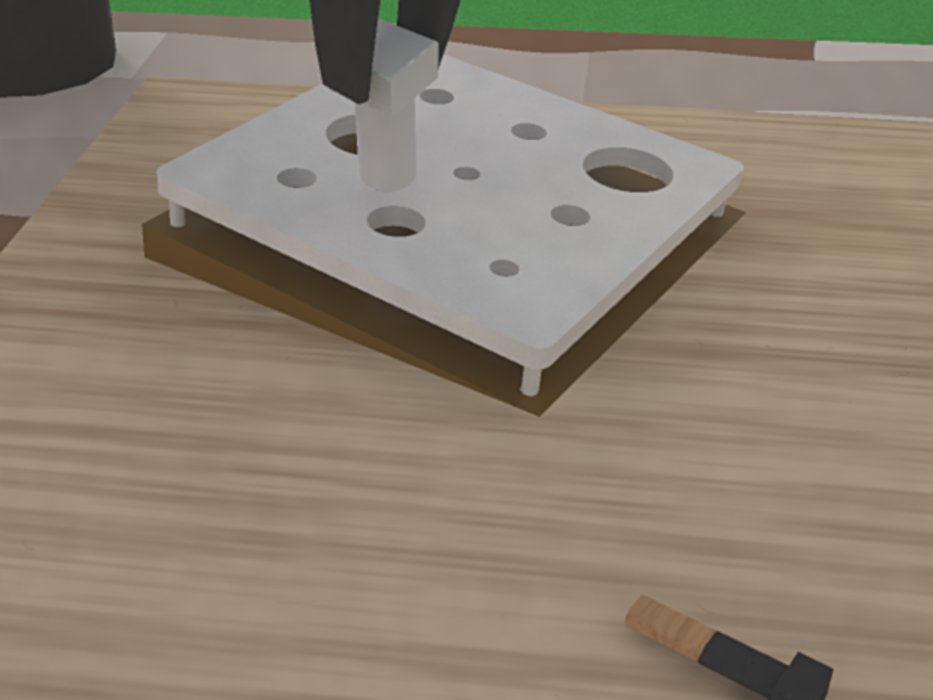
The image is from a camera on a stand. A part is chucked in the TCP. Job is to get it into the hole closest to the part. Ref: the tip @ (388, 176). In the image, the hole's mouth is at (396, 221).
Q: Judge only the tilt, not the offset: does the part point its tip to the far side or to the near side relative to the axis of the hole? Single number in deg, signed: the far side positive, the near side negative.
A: 10

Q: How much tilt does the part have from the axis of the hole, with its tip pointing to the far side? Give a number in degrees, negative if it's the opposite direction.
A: 10

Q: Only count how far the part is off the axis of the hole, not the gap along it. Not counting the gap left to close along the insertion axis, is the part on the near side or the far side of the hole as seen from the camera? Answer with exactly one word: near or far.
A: far

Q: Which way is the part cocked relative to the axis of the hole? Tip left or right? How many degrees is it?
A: Right, 5 degrees

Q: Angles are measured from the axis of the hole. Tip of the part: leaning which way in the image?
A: Right
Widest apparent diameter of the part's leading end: 47 px
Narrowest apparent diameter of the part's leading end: 30 px
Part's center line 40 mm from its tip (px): (383, 68)
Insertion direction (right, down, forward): [-0.08, 0.79, 0.61]
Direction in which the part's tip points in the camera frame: [0.00, 0.68, 0.73]
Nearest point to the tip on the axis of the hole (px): (398, 187)
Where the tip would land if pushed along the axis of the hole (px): (386, 209)
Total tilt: 11 degrees
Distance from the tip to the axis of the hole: 7.3 mm
